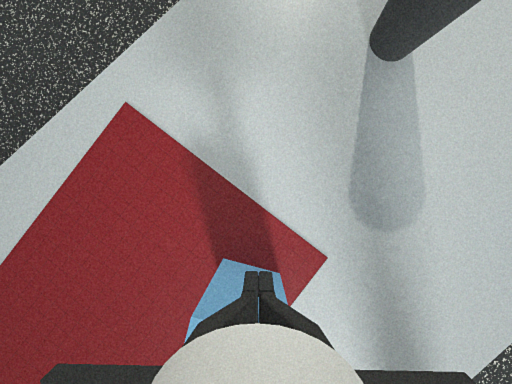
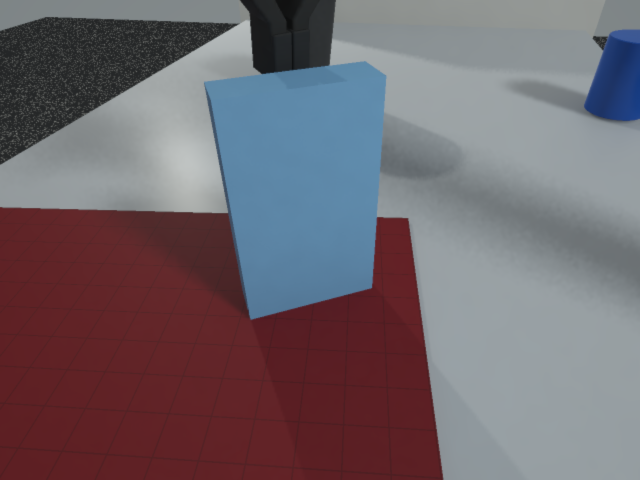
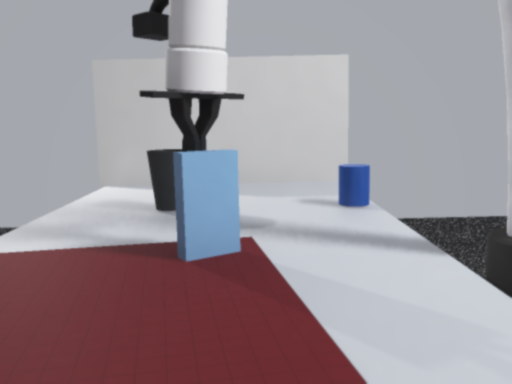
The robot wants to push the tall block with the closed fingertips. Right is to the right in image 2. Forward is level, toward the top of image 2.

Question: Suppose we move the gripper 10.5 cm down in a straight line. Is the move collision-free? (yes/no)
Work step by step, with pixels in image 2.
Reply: Path of the gripper's tip: (280, 72) to (295, 262)
Height above the table: 9.8 cm to -0.8 cm
After 4.5 cm, a finger hits the tall block at (243, 76).
Answer: no
